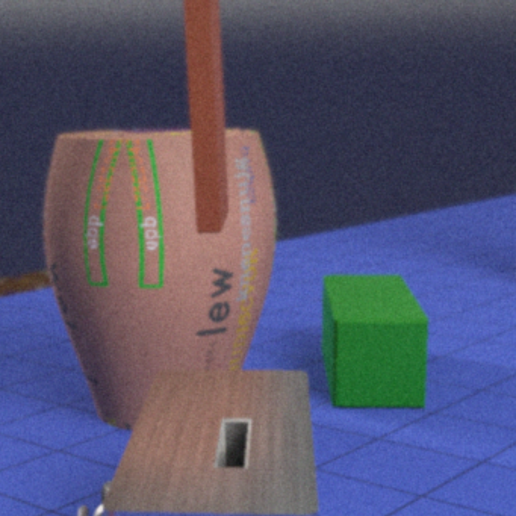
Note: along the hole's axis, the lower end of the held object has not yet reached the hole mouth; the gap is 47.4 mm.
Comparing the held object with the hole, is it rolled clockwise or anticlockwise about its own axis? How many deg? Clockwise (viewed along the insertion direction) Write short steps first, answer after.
Across its bottom, its midline runs from (202, 222) to (225, 221)
Matched to the hole, that would run from (202, 222) to (225, 221)
So it's rolled about 0°
Answer: 0 degrees
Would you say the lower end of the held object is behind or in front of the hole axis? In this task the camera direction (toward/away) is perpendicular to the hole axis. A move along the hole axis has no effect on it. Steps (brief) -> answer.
Bottom at (213, 222), hole at (234, 441)
Gap along the axis ≈ 47.4 mm
Pushed straight in, it lands at (216, 452)
Its miss has a component of 10.7 px toward the viewer
Scale that way ≈ 1.53 px/mm
Offset = 10.7 / 1.53 = 7.0 mm
Answer: In front
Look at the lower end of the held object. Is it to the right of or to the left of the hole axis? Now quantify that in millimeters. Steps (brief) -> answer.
Bottom at (213, 222), hole at (234, 441)
Gap along the axis ≈ 47.4 mm
Pushed straight in, it lands at (216, 452)
Its miss has a component of 18.0 px to the left
Scale that way ≈ 4.79 px/mm
Offset = 18.0 / 4.79 = 3.8 mm
Answer: Left, 3.8 mm
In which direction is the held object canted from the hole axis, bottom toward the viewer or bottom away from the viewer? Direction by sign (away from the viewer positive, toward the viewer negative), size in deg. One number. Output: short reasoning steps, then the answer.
If it were straight, the held object would be seen about 83° from end-on
It's seen about 83° from end-on
Its top leans 83 - 83 = 0°
Answer: 0
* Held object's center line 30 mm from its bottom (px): (205, 64)
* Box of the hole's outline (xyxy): [217, 419, 248, 466]
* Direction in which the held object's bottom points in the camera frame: [0.06, 0.97, 0.24]
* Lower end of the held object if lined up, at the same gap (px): (232, 217)
